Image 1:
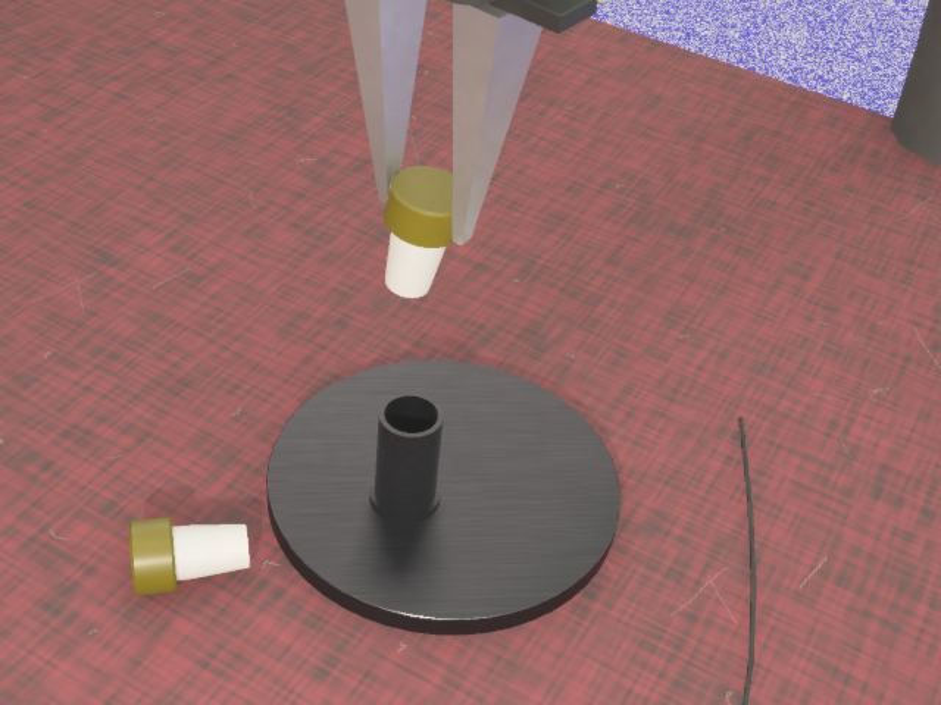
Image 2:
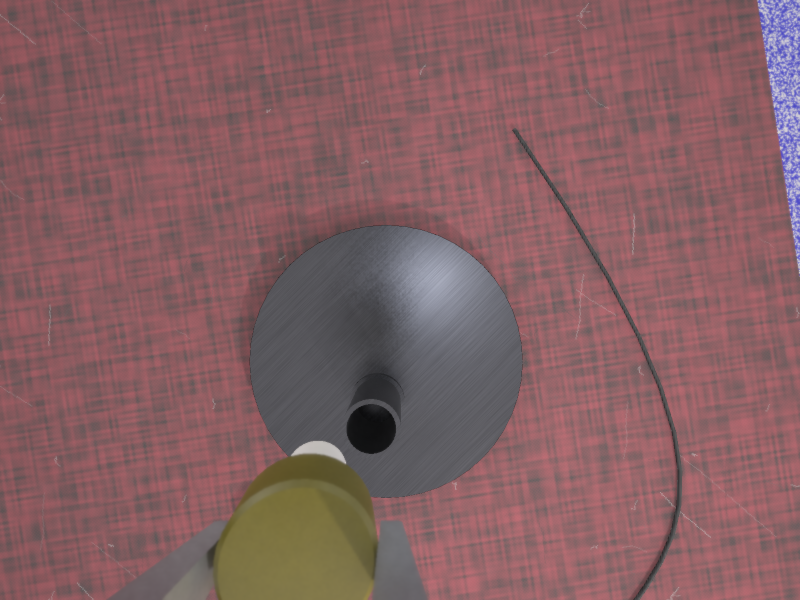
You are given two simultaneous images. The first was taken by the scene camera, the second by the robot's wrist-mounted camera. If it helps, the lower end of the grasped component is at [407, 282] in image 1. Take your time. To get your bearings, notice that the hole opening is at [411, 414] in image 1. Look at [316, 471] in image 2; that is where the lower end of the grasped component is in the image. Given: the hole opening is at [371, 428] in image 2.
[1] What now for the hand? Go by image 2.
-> Swing the grasped component's rear end 6° to the left and 6° further from the camera, pivoting on its tip. Move the grasped component 12.3 mm to the right and 2.2 mm further from the camera. Then guide it straight in.
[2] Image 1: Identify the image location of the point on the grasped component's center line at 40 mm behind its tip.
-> [430, 192]
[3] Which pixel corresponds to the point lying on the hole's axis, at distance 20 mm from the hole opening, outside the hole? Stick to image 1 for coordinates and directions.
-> [414, 374]
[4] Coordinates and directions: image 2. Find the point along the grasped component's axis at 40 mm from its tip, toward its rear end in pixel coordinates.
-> [298, 560]
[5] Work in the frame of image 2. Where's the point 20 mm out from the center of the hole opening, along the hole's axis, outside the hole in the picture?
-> [367, 447]
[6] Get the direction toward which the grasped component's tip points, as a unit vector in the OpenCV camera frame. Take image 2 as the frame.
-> [-0.13, 0.05, 0.99]
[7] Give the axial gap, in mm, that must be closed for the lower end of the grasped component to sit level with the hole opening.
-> 52.6 mm
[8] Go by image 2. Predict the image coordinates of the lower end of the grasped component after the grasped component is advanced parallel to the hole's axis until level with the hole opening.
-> [344, 413]
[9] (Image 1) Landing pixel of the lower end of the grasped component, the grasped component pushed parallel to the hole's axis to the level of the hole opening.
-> [399, 392]
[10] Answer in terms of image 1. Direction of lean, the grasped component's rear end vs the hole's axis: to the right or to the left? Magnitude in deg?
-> right, 8°
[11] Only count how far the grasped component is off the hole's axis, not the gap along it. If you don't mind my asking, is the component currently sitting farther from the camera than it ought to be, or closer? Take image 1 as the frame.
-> farther
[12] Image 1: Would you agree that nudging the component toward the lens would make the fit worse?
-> No
